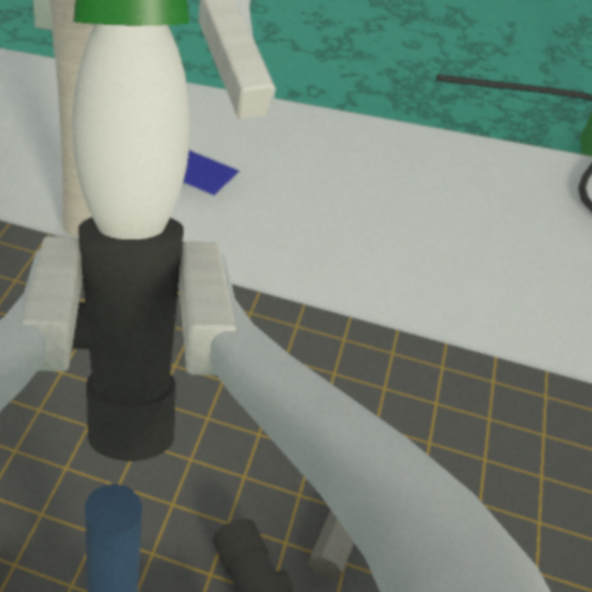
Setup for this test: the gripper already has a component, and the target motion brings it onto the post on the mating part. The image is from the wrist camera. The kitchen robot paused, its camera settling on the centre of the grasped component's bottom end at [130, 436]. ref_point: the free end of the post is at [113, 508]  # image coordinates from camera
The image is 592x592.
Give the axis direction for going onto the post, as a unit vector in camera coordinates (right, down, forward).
[-0.04, 0.70, 0.71]

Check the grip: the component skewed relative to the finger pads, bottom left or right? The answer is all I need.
Right

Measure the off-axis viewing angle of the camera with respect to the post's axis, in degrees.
32

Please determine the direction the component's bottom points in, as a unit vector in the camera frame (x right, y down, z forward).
[-0.01, 0.90, 0.43]

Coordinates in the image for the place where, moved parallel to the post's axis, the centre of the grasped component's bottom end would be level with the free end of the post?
[129, 472]

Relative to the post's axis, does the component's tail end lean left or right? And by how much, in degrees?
1° left

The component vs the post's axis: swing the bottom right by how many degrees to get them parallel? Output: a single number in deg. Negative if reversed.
-1

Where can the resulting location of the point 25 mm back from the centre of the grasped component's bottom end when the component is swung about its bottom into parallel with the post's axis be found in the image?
[134, 349]

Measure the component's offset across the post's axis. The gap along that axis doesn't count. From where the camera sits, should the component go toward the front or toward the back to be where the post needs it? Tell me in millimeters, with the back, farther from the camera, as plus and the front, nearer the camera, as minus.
-8 mm

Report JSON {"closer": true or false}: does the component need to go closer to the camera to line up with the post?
{"closer": true}

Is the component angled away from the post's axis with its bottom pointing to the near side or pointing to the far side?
Near side

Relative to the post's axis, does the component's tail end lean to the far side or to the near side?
Far side

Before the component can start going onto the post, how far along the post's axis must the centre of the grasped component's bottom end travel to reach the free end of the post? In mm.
12 mm
